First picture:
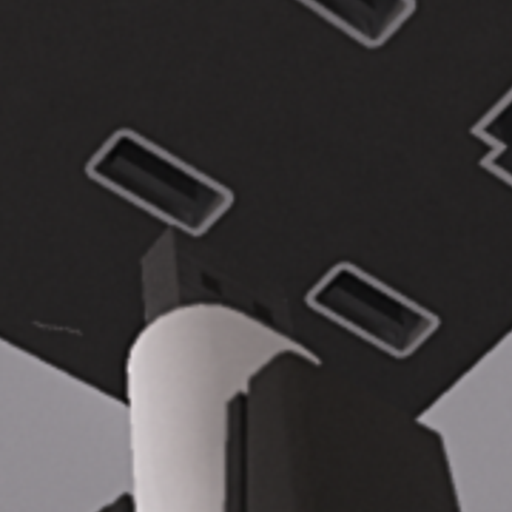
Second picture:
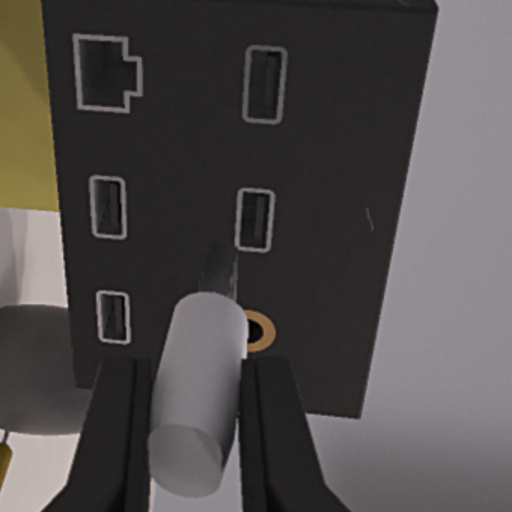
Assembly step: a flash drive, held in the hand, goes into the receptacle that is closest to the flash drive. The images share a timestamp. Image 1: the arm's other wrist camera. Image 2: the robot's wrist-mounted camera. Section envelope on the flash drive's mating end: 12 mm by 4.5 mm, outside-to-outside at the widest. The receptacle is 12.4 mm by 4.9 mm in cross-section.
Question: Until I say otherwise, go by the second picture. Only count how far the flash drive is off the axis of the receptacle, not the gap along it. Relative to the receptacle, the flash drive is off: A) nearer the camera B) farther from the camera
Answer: A
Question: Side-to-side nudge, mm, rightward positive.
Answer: 4 mm
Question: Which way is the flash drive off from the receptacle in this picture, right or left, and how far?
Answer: Left, 4 mm
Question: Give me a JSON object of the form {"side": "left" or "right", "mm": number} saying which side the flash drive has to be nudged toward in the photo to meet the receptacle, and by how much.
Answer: {"side": "right", "mm": 4}
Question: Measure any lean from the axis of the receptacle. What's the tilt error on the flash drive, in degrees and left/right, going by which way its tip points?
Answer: 4° right
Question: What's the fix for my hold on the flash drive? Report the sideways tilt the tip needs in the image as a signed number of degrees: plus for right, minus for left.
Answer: -4°
